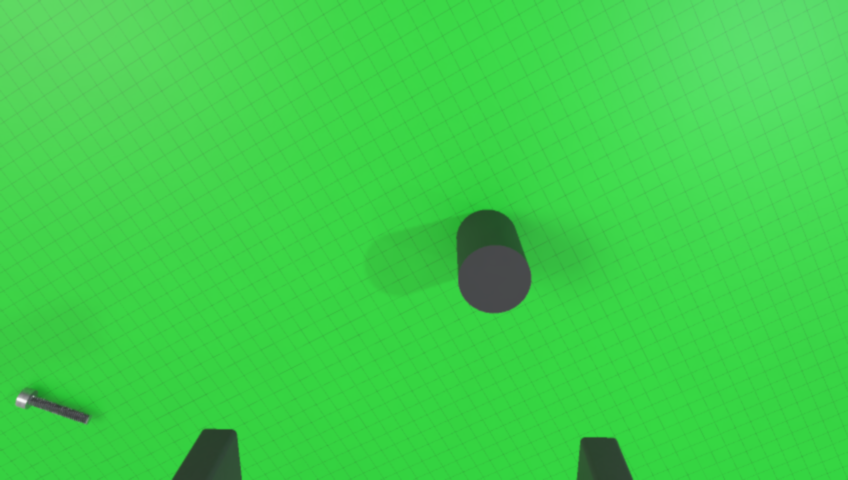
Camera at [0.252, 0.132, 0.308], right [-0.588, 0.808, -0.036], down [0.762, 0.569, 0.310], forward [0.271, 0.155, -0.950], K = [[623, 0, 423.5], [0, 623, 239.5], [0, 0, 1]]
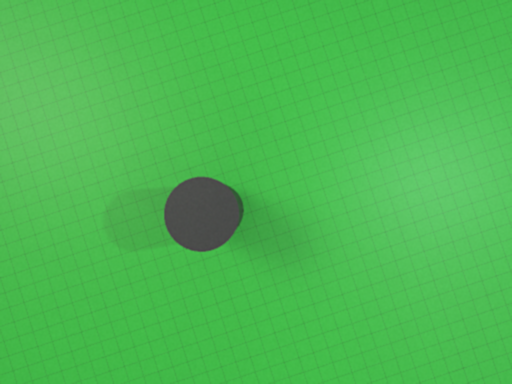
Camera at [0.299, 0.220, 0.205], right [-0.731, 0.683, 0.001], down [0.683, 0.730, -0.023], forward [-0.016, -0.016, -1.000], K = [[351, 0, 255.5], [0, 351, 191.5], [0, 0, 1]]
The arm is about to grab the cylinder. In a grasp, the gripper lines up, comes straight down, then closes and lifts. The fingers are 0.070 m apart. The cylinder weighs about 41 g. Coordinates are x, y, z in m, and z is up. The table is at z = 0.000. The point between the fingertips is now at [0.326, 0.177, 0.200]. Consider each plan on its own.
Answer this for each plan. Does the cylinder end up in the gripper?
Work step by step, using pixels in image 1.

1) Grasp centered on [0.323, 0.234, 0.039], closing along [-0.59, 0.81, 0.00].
Open fingertips: [455, 299] and [606, 301]
Their height above the table: 0.039 m
Way in: clear.
The fingers overlap it by 0.019 m from their tips.
They meet a corner or a slope.
That's too steep for friction to hold.
Answer: No

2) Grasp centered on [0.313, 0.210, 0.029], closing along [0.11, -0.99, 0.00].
Open fingertips: [438, 212] and [564, 284]
Their height above the table: 0.029 m
Way in: clear.
The fingers overlap it by 0.028 m from their tips.
Width at the pads: 0.030 m
Once gripped, the pads press on it head-on.
Weight: about 41 g
Center of mass: [490, 257], 0.007 m horizontally from the middle of where it's gripped
The pads can hold that.
Answer: Yes

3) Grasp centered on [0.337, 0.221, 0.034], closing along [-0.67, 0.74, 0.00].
Open fingertips: [416, 310] and [563, 298]
Their height above the table: 0.034 m
Way in: clear.
The fingers overlap it by 0.024 m from their tips.
They only catch its edge, so the first finger pushes it aside.
Answer: No

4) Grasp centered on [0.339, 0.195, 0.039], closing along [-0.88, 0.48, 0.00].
Open fingertips: [375, 309] and [512, 251]
Their height above the table: 0.039 m
Way in: a finger hits the cylinder at [510, 248].
Answer: No

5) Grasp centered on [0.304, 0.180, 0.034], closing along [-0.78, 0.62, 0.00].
Open fingertips: [389, 220] and [539, 181]
Their height above the table: 0.034 m
Way in: clear.
Between the pads: nothing. They close 0.008 m to the side of it.
Answer: No

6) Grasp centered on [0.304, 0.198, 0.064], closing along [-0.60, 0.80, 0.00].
Open fingertips: [415, 244] and [586, 243]
Their height above the table: 0.064 m
Way in: clear.
Between the pads: nothing. They close 0.007 m short of it.
Answer: No
